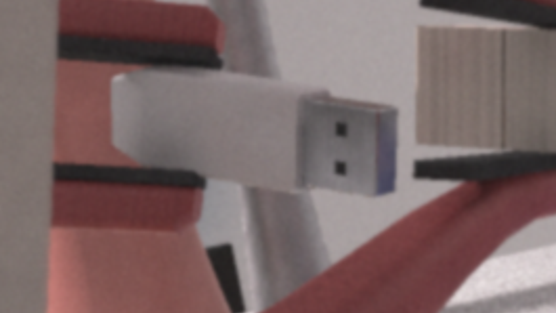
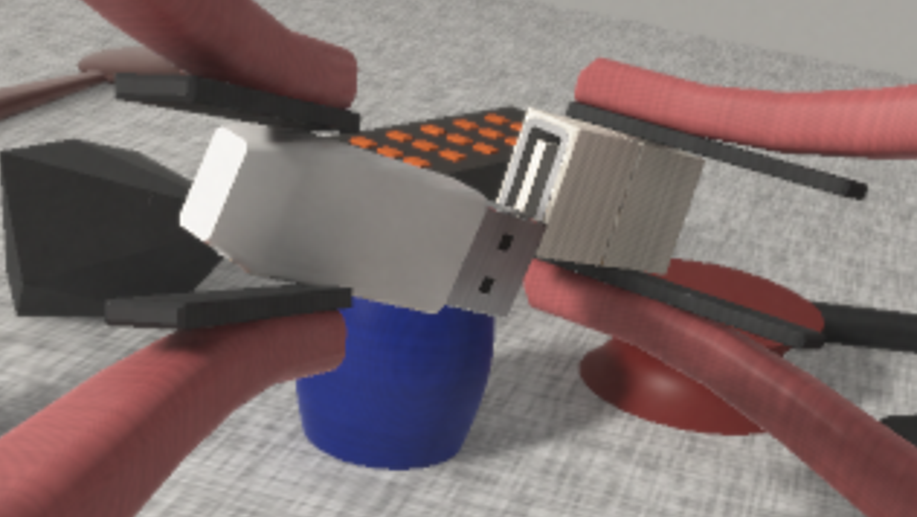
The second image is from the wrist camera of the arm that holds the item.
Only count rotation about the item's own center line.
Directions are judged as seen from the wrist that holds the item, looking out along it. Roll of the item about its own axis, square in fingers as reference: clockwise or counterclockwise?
Clockwise

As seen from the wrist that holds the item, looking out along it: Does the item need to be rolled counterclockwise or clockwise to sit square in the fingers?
Counterclockwise

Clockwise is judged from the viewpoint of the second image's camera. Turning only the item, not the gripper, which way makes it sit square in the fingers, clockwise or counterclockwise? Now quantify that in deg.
Counterclockwise, 20.1°

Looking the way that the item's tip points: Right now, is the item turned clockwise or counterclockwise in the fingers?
Clockwise
